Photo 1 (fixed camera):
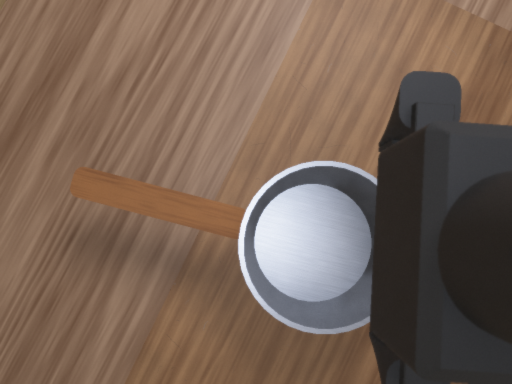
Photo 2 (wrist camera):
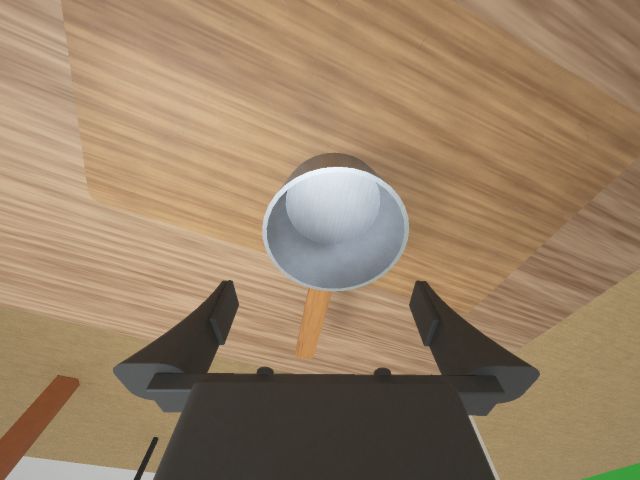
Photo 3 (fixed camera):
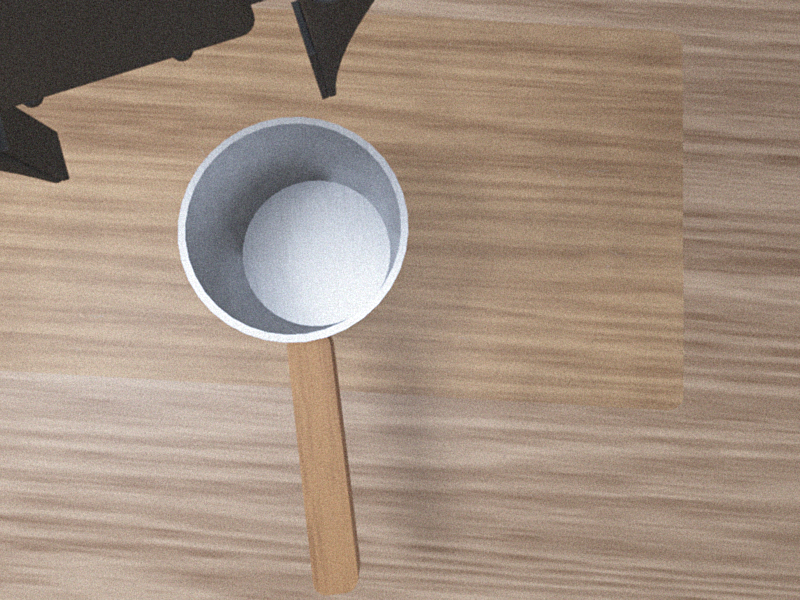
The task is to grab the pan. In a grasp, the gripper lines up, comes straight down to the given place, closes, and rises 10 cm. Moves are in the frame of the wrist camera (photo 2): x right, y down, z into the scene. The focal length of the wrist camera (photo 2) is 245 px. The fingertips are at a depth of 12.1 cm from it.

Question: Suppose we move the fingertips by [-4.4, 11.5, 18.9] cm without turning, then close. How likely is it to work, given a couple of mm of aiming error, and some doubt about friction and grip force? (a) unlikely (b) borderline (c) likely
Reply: a
